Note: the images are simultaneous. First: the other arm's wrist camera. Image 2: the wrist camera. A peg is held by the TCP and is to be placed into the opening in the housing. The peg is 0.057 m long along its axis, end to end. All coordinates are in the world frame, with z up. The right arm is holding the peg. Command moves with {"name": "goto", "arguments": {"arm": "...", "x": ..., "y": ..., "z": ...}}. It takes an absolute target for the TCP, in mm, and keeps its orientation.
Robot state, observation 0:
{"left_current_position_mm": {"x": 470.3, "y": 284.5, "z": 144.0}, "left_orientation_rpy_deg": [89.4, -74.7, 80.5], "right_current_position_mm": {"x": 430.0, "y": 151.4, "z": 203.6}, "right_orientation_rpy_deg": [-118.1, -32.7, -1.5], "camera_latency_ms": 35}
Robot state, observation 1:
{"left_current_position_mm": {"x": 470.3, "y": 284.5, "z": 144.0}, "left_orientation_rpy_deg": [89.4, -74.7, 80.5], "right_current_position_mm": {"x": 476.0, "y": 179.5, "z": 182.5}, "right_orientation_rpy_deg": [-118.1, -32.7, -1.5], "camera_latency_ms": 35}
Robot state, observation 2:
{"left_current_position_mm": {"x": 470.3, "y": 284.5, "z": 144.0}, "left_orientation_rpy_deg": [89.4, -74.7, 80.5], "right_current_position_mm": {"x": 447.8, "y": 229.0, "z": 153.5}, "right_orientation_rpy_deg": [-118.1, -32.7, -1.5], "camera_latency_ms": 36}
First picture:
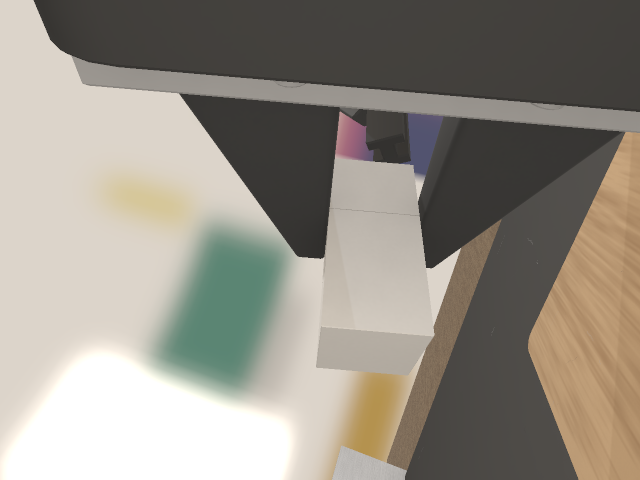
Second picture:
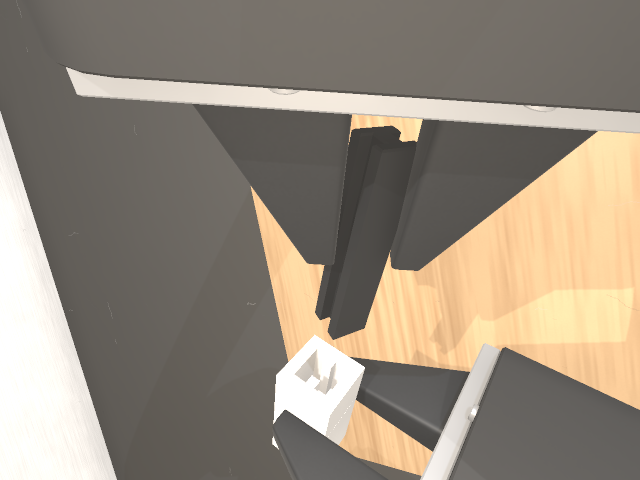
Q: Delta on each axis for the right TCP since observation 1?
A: {"x": -28.2, "y": 49.5, "z": -29.0}
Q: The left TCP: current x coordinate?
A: 470.3
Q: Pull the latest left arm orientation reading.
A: [89.4, -74.7, 80.5]
